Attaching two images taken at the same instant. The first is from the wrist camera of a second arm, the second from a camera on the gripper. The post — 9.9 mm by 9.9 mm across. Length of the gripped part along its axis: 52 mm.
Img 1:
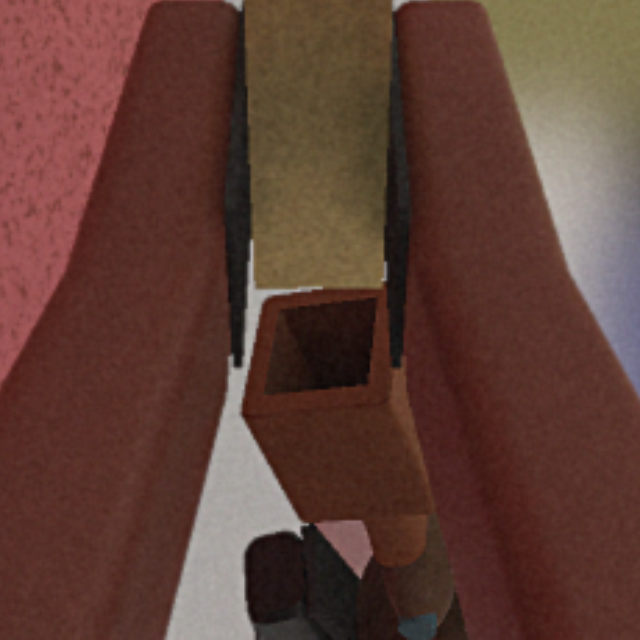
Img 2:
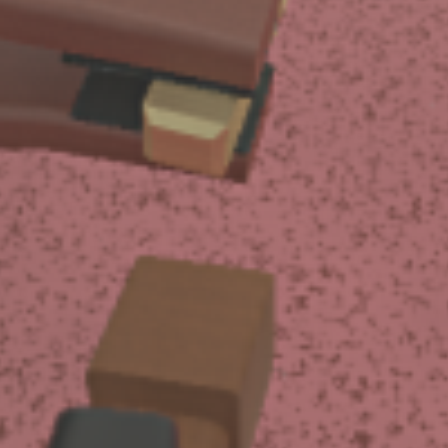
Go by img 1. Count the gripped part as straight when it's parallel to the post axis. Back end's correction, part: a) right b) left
b
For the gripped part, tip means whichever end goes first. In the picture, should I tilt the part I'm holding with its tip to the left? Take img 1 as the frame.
No
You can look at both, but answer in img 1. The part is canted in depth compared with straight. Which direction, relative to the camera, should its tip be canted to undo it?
Away from the camera
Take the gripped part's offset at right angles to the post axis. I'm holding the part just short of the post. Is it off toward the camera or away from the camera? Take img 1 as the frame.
It's off away from the camera.
